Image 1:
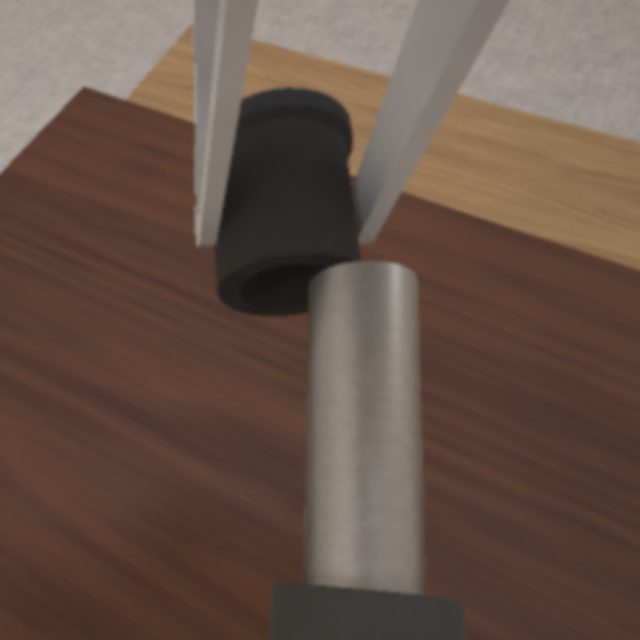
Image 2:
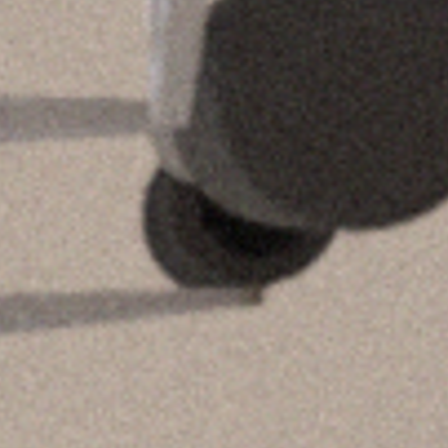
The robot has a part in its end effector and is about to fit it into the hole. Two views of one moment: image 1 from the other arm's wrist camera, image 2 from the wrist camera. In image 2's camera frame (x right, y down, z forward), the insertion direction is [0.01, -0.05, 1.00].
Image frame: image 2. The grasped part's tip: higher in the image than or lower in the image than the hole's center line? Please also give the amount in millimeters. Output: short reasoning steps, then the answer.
Leading end at [207, 124], hole at [258, 197]
Gap along the axis ≈ 3.7 mm
Pushed straight in, it lands at [203, 128]
Its miss has a component of 69.7 px toward the top of the picture
Scale that way ≈ 6.5 px/mm
Offset = 69.7 / 6.5 = 10.7 mm
Final answer: Higher, 10.7 mm

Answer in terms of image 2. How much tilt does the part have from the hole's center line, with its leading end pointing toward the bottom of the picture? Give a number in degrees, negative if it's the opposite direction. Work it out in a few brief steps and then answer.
Leading end at [207, 124]
50 mm back along its center line: [285, 101]
If it were straight, that would be at [270, 55]
The difference has a component of 45.6 px toward the bottom of the picture
At about 8.93 px/mm, that's 45.6 / 8.93 = 5.1 mm
Its tail end leans asin(5.1 / 50) = 6° that way, so its leading end points toward the top of the picture
Final answer: -6

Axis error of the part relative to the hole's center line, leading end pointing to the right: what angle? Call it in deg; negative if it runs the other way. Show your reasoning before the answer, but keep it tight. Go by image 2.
Leading end at [207, 124]
50 mm back along its center line: [285, 101]
If it were straight, that would be at [270, 55]
The difference has a component of 16.1 px to the right
At about 8.85 px/mm, that's 16.1 / 8.85 = 1.8 mm
Its tail end leans asin(1.8 / 50) = 2° that way, so its leading end points to the left
Final answer: -2
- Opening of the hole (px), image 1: [288, 288]
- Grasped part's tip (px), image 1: [361, 284]
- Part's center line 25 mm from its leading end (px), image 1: [362, 421]
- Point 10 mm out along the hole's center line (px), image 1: [292, 336]
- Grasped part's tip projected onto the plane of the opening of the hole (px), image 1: [359, 266]

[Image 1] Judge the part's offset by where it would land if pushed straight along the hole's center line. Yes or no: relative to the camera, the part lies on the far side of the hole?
No

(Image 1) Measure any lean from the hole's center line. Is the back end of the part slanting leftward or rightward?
It slants leftward.

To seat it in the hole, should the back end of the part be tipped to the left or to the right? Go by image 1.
right
